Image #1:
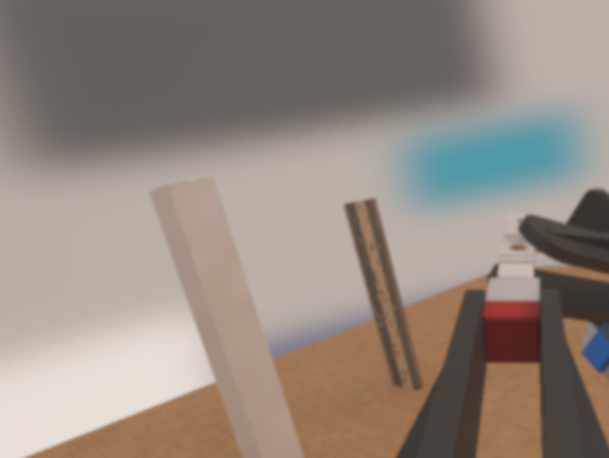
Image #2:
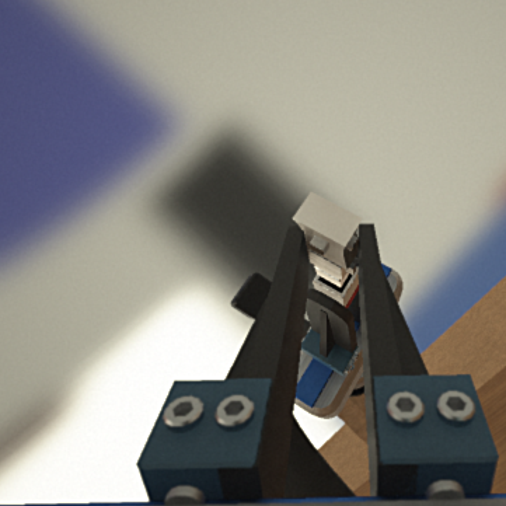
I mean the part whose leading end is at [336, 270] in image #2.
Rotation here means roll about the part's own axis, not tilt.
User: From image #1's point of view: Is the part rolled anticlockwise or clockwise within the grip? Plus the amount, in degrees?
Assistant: anticlockwise, 31°
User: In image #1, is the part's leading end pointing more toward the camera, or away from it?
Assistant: toward
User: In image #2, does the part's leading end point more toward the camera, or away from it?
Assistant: away
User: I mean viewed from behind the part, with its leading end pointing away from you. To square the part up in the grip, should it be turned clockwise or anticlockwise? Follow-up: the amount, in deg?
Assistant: anticlockwise, 31°
